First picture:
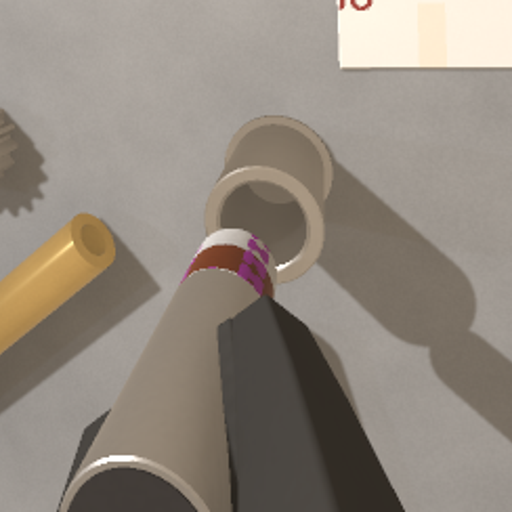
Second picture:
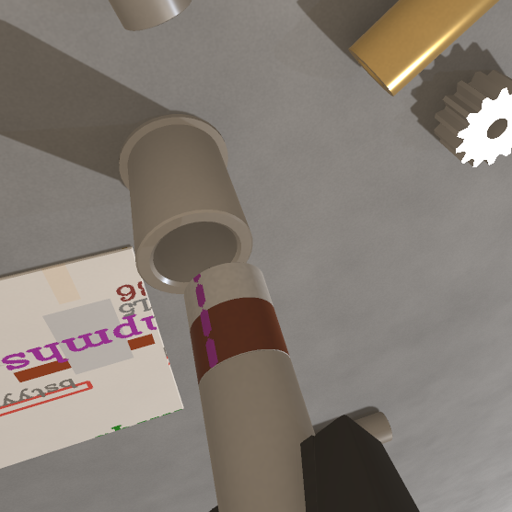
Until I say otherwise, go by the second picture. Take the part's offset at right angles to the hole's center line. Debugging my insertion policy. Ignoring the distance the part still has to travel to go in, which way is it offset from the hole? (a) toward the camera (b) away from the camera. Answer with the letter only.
a
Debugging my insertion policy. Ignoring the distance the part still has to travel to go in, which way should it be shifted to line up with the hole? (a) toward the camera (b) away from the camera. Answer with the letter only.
b
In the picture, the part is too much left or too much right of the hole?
Too much right
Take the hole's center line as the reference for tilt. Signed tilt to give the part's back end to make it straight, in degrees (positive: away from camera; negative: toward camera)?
-5°
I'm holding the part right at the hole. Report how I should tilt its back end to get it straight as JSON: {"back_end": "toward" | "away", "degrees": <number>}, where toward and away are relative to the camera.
{"back_end": "toward", "degrees": 5}
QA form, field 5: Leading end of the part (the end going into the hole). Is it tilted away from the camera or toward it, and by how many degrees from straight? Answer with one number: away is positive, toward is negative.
-5°
